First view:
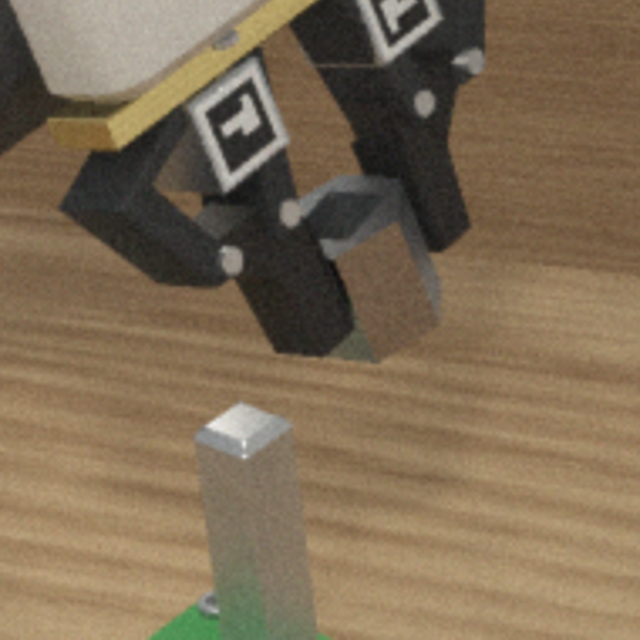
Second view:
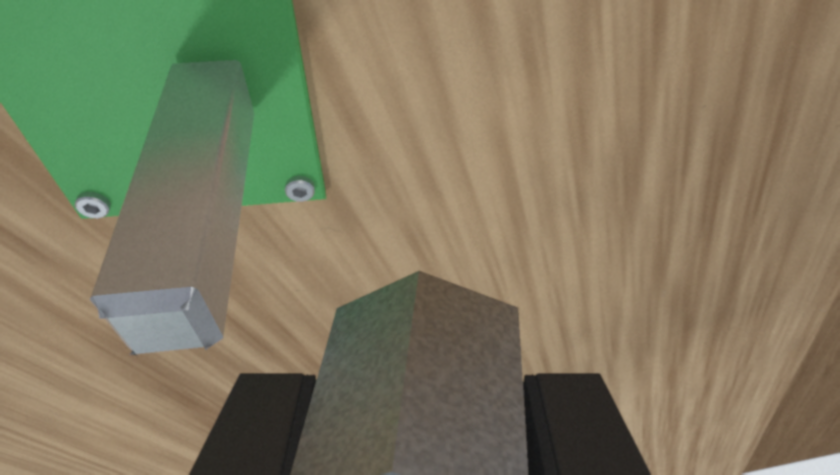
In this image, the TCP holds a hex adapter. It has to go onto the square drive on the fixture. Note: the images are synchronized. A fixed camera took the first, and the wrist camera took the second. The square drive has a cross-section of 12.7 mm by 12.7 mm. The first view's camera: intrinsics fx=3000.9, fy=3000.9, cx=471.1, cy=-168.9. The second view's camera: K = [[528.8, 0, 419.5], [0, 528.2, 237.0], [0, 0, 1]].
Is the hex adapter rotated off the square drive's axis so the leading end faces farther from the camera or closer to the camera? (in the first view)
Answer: farther
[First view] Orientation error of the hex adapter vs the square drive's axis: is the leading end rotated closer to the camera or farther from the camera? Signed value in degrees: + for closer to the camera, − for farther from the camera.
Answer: -4
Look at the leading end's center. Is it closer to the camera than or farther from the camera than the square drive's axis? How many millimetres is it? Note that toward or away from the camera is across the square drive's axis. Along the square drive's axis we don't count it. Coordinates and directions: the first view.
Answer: farther, 22 mm
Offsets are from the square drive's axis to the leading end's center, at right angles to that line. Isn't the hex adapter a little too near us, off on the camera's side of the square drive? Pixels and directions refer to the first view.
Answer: No
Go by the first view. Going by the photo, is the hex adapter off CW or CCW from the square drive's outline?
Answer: It's off 7° CCW.
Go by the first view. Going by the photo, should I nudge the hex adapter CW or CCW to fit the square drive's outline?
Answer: Nudge it 7° CW.
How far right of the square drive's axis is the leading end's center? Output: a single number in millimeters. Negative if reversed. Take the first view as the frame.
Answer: 26
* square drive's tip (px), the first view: (241, 421)
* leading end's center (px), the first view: (380, 320)
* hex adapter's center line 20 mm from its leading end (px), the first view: (344, 232)
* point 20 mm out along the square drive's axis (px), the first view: (228, 320)
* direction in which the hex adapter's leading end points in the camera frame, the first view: [0.31, 0.85, 0.43]
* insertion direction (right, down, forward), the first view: [0.08, 0.93, 0.36]
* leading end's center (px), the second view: (430, 338)
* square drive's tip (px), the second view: (158, 333)
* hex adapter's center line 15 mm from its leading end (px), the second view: (420, 447)
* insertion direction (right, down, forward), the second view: [-0.12, -0.75, 0.65]
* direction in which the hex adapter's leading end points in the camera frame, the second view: [0.09, -0.66, 0.74]
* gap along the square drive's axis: 3 mm
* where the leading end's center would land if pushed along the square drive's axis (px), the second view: (427, 318)
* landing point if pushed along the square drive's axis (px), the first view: (382, 335)
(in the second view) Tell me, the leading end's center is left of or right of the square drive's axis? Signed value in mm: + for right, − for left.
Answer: 34
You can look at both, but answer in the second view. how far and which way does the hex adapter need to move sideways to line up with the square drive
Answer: 34 mm left
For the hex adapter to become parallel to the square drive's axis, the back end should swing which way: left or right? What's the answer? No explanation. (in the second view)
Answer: right
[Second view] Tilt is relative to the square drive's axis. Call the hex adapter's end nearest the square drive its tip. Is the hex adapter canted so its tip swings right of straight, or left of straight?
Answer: Right
